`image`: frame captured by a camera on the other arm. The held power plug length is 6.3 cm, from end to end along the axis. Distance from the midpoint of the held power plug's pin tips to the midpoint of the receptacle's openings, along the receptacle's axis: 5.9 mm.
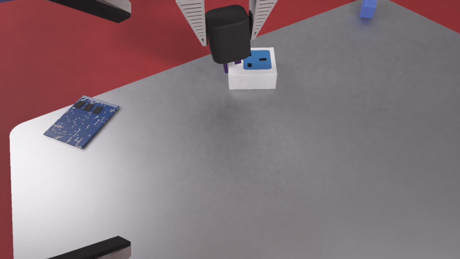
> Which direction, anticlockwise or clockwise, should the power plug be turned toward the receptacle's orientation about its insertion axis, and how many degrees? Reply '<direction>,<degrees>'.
clockwise,14
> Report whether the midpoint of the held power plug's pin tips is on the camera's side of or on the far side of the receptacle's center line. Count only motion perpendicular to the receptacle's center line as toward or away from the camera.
Camera's side
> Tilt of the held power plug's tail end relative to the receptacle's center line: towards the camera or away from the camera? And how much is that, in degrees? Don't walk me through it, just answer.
0 deg
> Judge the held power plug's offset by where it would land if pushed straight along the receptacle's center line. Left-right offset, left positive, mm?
31.1 mm
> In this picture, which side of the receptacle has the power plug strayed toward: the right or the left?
It has strayed toward the left.
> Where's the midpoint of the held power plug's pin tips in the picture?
[232, 64]
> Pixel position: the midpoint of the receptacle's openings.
[256, 59]
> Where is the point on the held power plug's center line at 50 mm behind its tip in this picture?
[227, 26]
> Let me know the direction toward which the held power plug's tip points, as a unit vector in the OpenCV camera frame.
[0.11, 0.62, 0.77]
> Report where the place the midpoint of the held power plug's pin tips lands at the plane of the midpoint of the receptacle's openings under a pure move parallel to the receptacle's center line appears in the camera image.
[232, 68]
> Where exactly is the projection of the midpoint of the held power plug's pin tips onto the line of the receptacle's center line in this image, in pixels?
[257, 55]
